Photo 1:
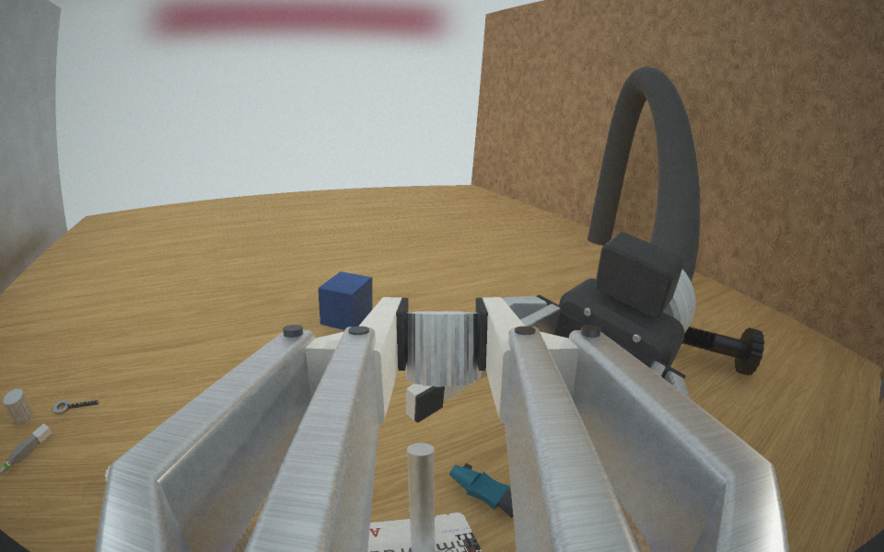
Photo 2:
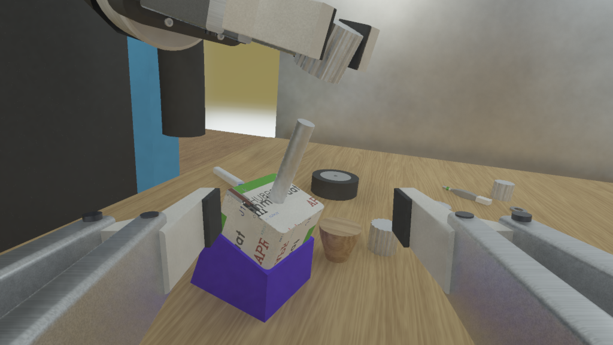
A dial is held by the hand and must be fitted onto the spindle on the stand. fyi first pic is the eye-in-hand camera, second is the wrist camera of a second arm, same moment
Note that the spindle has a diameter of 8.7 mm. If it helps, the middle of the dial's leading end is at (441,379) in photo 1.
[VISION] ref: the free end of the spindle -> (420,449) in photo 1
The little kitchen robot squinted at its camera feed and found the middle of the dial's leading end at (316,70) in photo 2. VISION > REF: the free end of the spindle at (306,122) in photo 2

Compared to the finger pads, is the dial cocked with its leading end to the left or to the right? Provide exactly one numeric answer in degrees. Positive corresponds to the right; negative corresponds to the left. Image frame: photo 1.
0
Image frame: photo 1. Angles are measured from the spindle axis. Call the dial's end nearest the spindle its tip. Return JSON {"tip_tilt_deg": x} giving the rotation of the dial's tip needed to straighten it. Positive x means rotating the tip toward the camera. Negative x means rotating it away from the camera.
{"tip_tilt_deg": -7}
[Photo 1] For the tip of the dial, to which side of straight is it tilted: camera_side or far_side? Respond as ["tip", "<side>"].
["tip", "camera_side"]
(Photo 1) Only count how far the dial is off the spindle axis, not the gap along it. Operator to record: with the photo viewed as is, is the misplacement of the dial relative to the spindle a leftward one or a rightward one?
Rightward
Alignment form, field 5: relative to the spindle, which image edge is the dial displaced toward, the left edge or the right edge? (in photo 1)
Right edge
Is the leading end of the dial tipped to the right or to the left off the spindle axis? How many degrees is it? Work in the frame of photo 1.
0°
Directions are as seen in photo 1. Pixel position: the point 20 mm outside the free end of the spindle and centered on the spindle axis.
(419,392)
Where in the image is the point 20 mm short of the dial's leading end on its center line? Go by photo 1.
(442,313)
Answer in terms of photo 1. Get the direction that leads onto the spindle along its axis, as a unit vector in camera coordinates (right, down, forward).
[0.00, 1.00, 0.08]
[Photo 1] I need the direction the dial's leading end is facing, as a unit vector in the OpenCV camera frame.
[0.00, 1.00, -0.05]
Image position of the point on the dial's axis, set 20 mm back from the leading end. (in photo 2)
(339,23)
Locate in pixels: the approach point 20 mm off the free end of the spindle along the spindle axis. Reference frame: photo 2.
(322,81)
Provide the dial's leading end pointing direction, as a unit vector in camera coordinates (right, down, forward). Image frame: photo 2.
[-0.43, 0.77, 0.48]
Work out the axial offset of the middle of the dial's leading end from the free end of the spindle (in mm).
24.2 mm
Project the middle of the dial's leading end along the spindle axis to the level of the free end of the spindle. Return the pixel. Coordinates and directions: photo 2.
(296,122)
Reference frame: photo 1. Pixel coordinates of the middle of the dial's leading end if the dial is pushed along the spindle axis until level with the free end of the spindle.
(441,448)
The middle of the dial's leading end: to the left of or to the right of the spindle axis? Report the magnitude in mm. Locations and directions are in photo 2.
left, 4.0 mm
